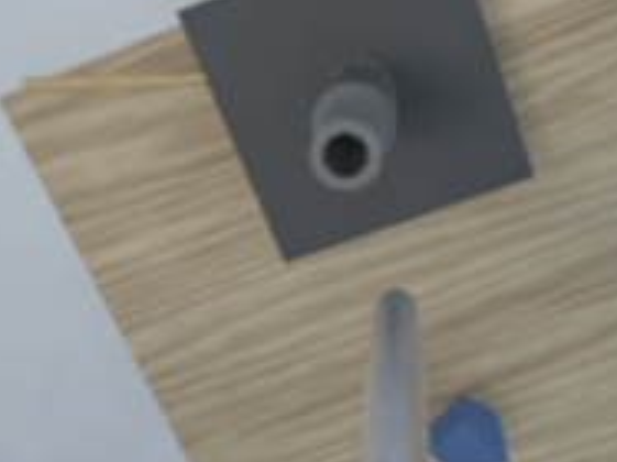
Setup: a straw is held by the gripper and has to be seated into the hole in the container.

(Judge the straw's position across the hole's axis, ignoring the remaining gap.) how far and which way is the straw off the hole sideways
15 mm right
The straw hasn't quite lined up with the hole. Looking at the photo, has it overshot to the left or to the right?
It has overshot to the right.
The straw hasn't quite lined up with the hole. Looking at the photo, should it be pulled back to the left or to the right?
It should be pulled back to the left.
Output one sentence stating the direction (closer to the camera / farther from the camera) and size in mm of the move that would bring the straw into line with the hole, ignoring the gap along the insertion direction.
Move it 30 mm closer to the camera.
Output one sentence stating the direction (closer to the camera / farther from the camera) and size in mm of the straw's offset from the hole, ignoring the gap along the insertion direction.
The straw is 30 mm farther from the camera.
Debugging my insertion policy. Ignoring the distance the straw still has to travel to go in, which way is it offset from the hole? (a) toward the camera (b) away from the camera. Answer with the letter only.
b
